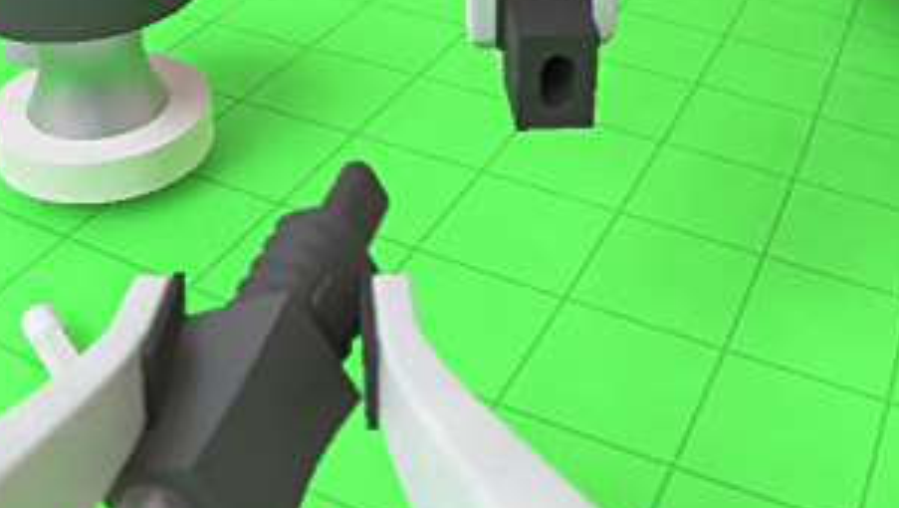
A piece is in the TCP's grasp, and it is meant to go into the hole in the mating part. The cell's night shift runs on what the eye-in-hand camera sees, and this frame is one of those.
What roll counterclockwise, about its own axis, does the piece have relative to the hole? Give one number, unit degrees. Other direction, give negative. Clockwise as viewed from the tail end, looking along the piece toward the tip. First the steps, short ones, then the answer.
Across its tip, its midline runs from (351, 160) to (382, 210)
Matched to the hole, that would run from (365, 160) to (368, 211)
So it's rolled about 28° counterclockwise
Answer: 28
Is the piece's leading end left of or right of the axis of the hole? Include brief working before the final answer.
Tip at (366, 186), hole at (557, 83)
Gap along the axis ≈ 24.2 mm
Pushed straight in, it lands at (362, 91)
Its miss has a component of 193.8 px left
Scale that way ≈ 6.73 px/mm
Offset = 193.8 / 6.73 = 28.8 mm
Answer: Left
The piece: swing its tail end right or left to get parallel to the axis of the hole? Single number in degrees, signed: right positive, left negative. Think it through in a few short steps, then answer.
Tip at (366, 186)
50 mm back along its center line: (211, 473)
If it were straight, that would be at (380, 483)
The difference has a component of 166.9 px left
At about 9.95 px/mm, that's 166.9 / 9.95 = 16.8 mm
Its tail end leans asin(16.8 / 50) = 20° that way, so its tip points right
Answer: 20
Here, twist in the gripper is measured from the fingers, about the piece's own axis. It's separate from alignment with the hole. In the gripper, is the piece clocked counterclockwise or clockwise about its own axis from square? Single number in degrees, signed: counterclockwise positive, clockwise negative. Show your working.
Across its tip, its midline runs from (351, 160) to (382, 210)
Square in the fingers, that would run from (367, 160) to (366, 211)
So it's rolled about 31° counterclockwise
Answer: 31
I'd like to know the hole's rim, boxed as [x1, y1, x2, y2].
[540, 56, 574, 109]
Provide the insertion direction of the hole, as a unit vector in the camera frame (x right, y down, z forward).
[-0.01, -0.56, 0.83]
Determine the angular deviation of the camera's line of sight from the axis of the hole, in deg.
32
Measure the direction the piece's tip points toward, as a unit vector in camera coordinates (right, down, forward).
[0.33, -0.56, 0.76]
